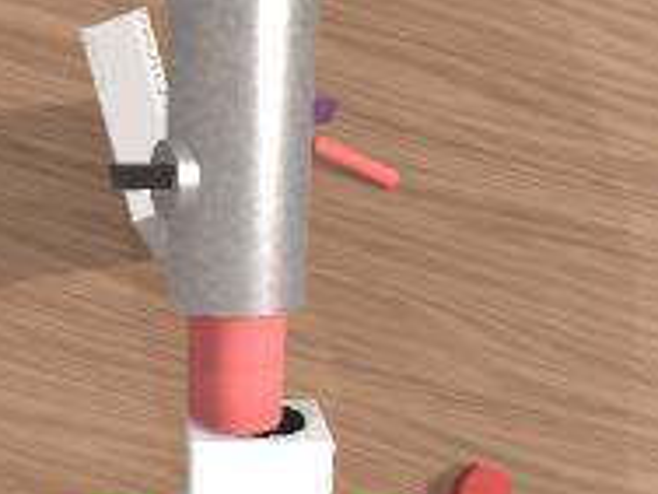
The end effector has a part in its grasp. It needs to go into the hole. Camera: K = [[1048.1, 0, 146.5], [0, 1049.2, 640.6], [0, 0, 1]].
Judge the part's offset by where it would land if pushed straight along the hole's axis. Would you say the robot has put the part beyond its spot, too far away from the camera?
No
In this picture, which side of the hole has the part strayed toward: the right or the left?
It has strayed toward the left.
